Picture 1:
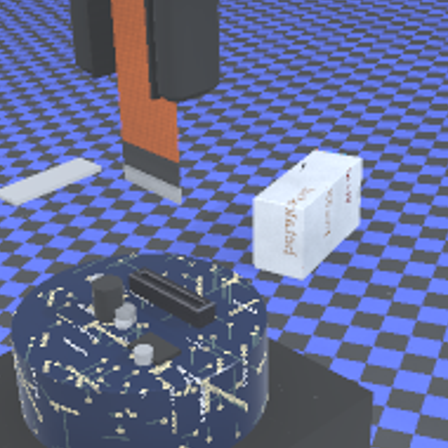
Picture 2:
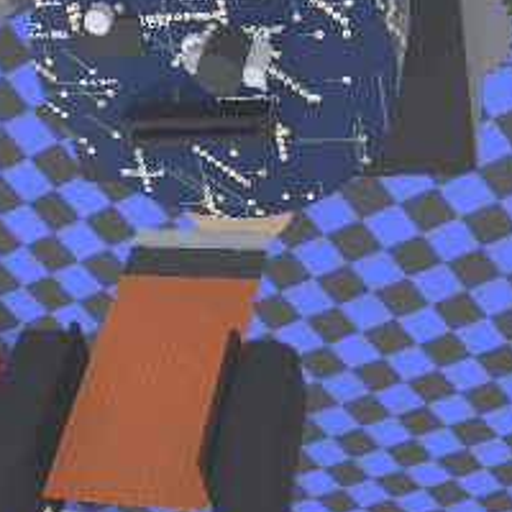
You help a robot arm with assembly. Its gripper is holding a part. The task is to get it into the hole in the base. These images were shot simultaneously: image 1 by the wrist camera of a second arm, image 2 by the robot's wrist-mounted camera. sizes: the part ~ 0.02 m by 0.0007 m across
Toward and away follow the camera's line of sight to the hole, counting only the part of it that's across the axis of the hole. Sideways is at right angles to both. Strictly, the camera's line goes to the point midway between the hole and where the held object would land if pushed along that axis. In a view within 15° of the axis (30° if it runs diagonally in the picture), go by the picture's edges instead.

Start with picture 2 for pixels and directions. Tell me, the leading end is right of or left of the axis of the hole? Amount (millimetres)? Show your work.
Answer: Leading end at (204, 231), hole at (194, 132)
Gap along the axis ≈ 22.6 mm
Pushed straight in, it lands at (234, 140)
Its miss has a component of 39.7 px right
Scale that way ≈ 6.28 px/mm
Offset = 39.7 / 6.28 = 6.3 mm
Answer: Right, 6.3 mm
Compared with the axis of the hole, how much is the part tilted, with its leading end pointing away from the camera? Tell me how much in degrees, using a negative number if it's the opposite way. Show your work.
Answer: If it were straight, the part would be seen about 43° from end-on
It's seen about 43° from end-on
Its rear end leans 43 - 43 = 0°
Answer: 0
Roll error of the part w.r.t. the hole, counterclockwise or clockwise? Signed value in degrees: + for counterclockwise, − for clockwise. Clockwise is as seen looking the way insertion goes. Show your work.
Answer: Across its leading end, its midline runs from (140, 229) to (270, 233)
Matched to the hole, that would run from (140, 232) to (270, 231)
So it's rolled about 2° clockwise
Answer: -2
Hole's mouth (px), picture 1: (170, 287)
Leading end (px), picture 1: (152, 190)
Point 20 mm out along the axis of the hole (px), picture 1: (165, 211)
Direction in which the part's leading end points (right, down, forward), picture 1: [0.10, 0.87, 0.48]
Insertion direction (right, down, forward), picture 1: [0.10, 0.87, 0.48]
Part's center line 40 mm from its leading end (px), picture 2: (139, 442)
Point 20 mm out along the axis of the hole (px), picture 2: (165, 212)
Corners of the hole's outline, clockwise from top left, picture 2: (132, 130), (257, 127), (258, 135), (134, 138)
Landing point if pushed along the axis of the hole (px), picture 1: (157, 275)
